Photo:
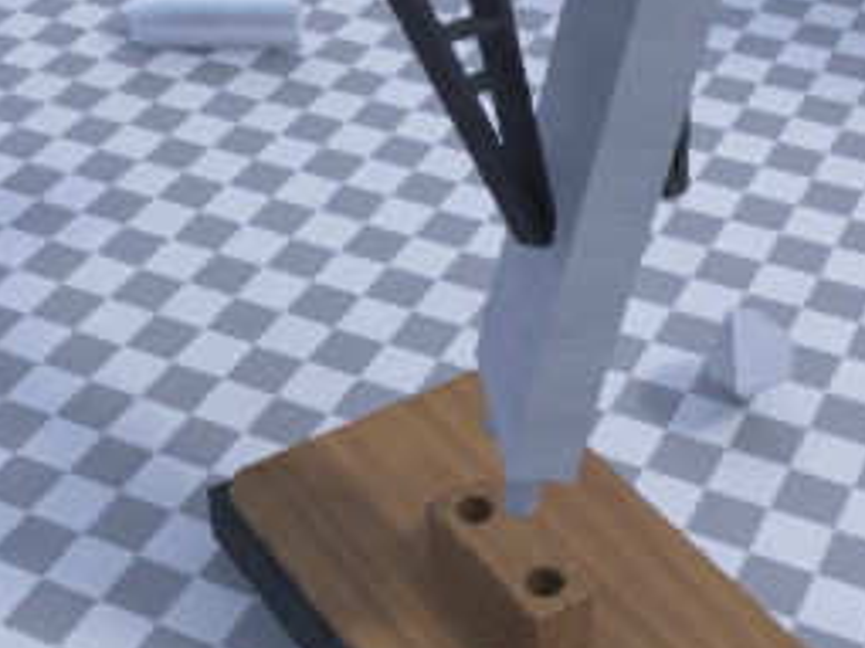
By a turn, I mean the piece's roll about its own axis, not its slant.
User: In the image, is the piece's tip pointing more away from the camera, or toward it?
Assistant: Away
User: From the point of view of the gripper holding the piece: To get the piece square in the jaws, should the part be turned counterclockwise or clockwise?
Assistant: Counterclockwise
